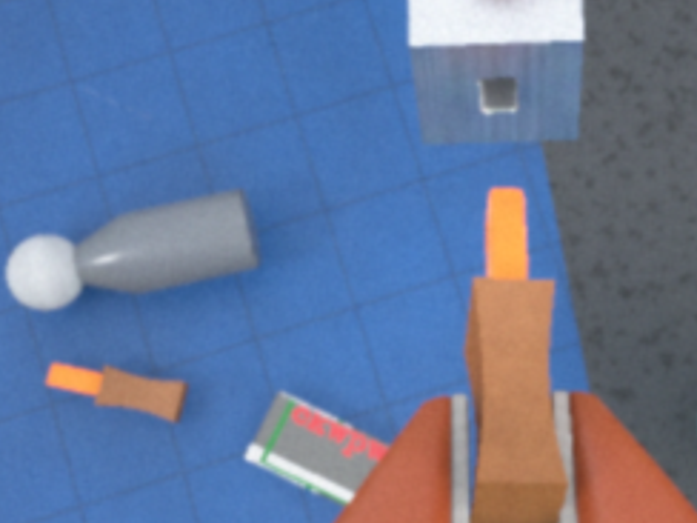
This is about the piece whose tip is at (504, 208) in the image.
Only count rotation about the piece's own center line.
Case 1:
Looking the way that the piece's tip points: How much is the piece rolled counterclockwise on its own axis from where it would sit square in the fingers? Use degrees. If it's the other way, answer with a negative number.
-7
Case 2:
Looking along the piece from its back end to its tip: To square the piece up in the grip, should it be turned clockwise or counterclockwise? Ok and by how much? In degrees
7° counterclockwise
